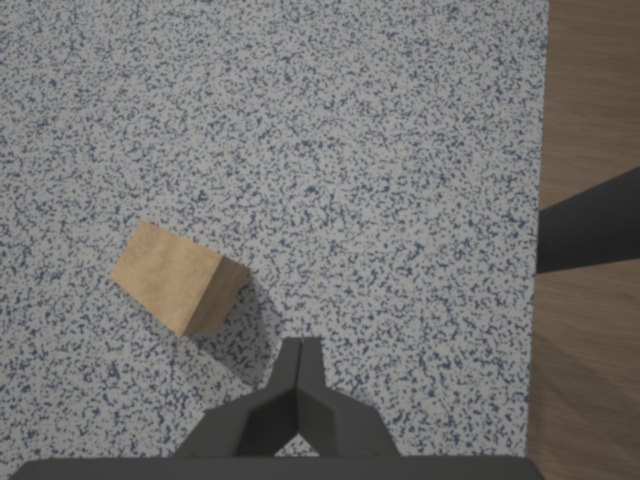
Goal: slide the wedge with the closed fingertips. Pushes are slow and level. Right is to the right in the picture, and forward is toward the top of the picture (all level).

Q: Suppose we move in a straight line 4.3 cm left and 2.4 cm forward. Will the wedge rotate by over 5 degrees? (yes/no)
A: no

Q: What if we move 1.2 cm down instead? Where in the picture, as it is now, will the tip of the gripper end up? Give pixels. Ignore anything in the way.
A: (305, 353)

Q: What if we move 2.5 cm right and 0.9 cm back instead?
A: (369, 384)

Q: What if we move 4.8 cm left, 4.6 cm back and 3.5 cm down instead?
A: (204, 449)

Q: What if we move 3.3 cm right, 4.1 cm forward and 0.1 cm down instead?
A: (384, 252)

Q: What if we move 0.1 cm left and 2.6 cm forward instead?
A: (300, 290)

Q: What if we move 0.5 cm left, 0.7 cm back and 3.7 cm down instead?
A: (299, 360)
